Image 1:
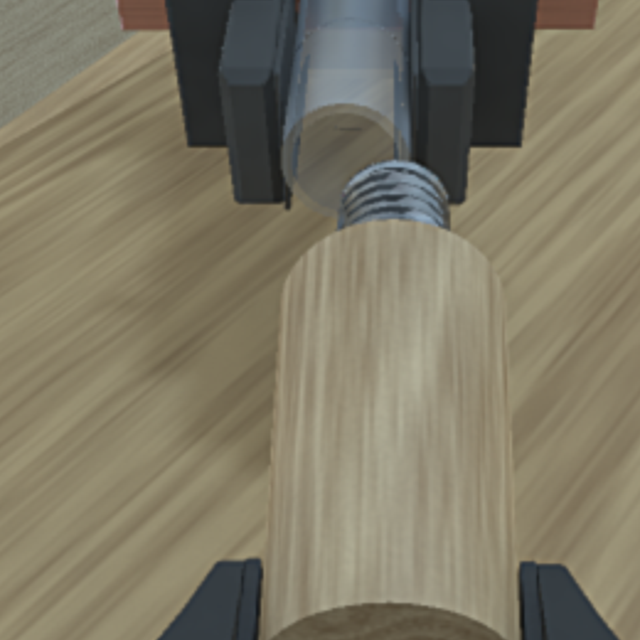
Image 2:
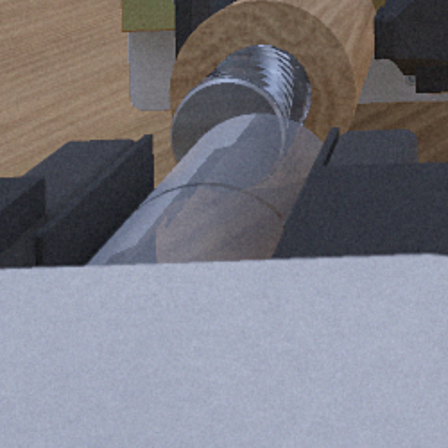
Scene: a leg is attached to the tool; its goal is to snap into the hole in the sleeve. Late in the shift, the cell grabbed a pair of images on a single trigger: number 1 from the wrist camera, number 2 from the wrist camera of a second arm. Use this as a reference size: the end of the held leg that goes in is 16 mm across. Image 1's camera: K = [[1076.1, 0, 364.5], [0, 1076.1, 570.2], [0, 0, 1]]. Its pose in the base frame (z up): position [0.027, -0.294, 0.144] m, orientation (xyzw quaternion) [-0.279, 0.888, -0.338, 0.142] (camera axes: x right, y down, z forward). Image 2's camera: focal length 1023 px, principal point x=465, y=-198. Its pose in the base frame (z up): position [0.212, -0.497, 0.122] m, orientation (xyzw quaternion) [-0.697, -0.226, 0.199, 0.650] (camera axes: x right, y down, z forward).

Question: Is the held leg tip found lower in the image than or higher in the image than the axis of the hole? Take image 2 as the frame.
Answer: higher
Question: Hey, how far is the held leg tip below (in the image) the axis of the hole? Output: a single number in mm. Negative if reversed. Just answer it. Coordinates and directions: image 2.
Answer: -2.6
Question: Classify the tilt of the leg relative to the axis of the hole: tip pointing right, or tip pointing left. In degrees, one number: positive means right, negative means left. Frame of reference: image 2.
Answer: 0
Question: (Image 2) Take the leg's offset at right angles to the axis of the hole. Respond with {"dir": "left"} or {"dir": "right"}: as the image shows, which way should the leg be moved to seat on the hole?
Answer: {"dir": "right"}
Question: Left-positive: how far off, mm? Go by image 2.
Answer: 7.5 mm
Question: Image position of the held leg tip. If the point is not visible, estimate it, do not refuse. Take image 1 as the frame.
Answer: x=394, y=207
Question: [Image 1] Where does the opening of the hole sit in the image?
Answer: x=345, y=164
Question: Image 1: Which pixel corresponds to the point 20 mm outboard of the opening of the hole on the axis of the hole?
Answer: x=341, y=246
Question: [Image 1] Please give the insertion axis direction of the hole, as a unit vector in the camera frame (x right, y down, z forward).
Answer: [0.02, -0.80, 0.60]
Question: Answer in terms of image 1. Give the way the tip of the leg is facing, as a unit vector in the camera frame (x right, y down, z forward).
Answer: [0.02, -0.80, 0.60]
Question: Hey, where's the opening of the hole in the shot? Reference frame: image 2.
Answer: x=259, y=197
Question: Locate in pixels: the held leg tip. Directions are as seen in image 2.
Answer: x=226, y=137
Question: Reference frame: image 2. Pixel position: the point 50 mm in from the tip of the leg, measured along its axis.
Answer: x=292, y=56
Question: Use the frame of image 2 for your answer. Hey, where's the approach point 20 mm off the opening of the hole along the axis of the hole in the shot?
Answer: x=289, y=146
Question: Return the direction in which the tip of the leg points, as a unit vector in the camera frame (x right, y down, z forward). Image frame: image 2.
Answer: [-0.01, -0.03, -1.00]
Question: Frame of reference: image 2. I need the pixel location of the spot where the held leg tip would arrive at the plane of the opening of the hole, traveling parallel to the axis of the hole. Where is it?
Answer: x=195, y=175
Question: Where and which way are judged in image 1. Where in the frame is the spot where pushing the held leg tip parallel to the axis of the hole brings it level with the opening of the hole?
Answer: x=394, y=146
